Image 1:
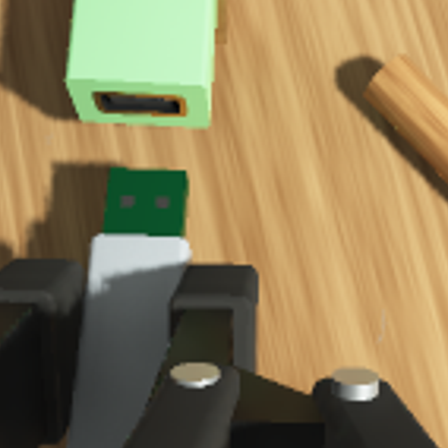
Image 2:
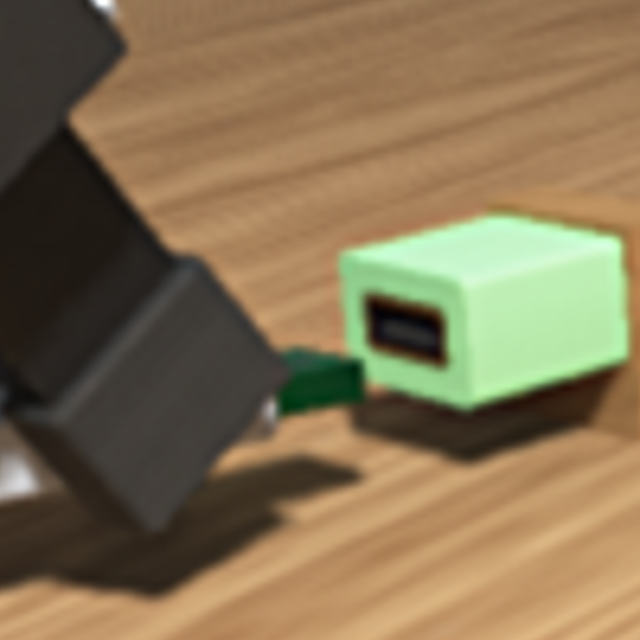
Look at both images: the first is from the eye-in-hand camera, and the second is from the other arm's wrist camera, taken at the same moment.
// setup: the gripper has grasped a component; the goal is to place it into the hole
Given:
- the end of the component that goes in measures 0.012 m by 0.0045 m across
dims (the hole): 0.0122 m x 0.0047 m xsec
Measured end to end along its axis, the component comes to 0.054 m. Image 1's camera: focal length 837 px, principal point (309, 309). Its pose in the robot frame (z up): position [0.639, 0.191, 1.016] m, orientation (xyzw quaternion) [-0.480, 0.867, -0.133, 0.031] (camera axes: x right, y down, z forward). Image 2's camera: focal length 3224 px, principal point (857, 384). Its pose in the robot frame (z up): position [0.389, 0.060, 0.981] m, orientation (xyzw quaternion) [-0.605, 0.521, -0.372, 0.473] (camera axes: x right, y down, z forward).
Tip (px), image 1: (150, 174)
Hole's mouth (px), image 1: (140, 104)
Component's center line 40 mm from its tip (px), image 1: (125, 427)
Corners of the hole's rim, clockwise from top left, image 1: (99, 94), (178, 99), (180, 113), (104, 109)
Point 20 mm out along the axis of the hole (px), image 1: (131, 222)
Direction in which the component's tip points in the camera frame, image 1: [0.03, -0.95, 0.31]
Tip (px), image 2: (333, 372)
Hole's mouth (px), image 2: (405, 329)
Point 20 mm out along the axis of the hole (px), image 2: (249, 371)
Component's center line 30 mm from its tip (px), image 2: (80, 426)
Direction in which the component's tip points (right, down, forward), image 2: [0.71, -0.17, 0.69]
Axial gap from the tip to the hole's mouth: 11.1 mm
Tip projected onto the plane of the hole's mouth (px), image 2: (418, 349)
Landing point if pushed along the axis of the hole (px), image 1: (155, 110)

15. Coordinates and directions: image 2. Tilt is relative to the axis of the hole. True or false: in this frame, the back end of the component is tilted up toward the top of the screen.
True

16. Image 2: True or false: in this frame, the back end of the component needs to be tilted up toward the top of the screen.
False

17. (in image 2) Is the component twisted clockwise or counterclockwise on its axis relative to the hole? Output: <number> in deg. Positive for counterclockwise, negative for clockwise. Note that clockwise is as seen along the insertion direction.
3

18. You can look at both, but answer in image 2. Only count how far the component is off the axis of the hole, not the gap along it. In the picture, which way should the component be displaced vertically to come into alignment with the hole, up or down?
Up
